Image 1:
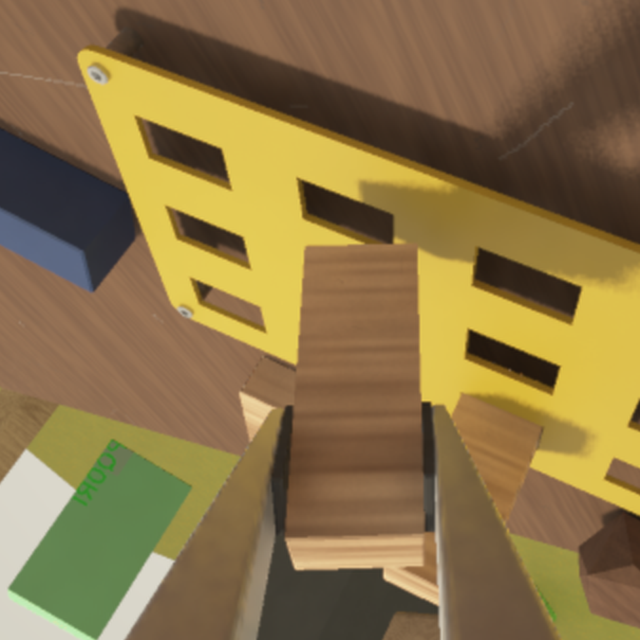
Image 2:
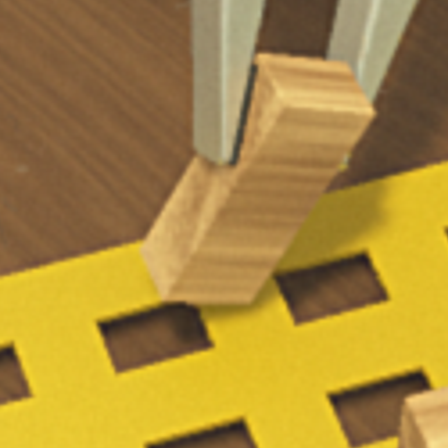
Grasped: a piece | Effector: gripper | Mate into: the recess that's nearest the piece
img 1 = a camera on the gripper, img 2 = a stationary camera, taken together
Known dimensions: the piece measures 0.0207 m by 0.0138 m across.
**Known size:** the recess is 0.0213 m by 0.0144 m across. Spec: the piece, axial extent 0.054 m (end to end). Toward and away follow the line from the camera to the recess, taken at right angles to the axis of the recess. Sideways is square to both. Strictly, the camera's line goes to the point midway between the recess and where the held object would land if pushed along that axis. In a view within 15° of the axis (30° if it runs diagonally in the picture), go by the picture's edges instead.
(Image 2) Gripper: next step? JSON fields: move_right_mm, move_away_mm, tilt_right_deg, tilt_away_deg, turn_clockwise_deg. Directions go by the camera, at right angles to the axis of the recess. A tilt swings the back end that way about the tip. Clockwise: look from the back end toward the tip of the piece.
{"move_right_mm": -7.7, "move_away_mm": -6.3, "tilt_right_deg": -24, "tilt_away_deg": -11, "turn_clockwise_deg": 1}
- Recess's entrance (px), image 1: [346, 216]
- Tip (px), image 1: [363, 264]
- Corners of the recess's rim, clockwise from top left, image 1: [296, 176], [393, 214], [394, 255], [302, 219]
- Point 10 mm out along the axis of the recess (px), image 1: [322, 254]
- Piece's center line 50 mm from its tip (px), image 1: [357, 527]
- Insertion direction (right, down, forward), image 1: [0.42, -0.72, 0.56]
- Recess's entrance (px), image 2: [154, 333]
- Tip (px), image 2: [194, 278]
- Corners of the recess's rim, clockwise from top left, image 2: [94, 319], [193, 293], [216, 347], [115, 374]
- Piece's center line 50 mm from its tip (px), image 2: [307, 98]
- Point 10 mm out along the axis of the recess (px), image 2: [155, 304]
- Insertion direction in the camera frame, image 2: [-0.03, 0.56, 0.83]
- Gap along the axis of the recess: 10.6 mm
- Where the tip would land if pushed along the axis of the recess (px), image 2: [193, 309]
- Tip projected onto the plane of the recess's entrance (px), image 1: [387, 223]
